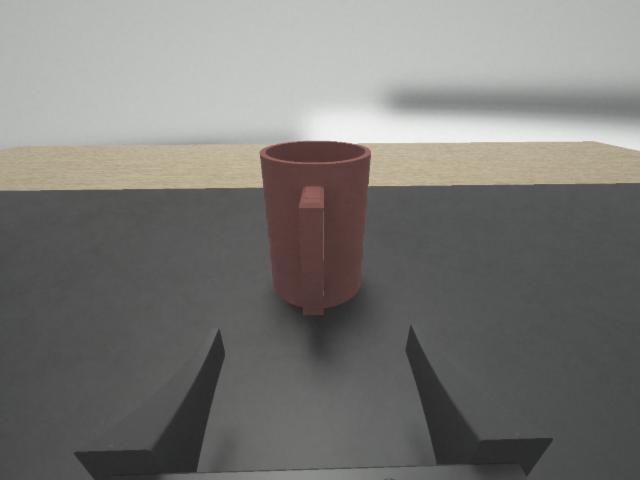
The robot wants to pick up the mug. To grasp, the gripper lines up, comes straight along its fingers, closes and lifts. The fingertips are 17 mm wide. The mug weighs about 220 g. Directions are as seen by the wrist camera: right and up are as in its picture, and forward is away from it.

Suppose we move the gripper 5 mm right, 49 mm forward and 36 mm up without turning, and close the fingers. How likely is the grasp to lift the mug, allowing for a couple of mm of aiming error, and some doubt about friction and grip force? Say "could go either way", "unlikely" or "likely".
likely
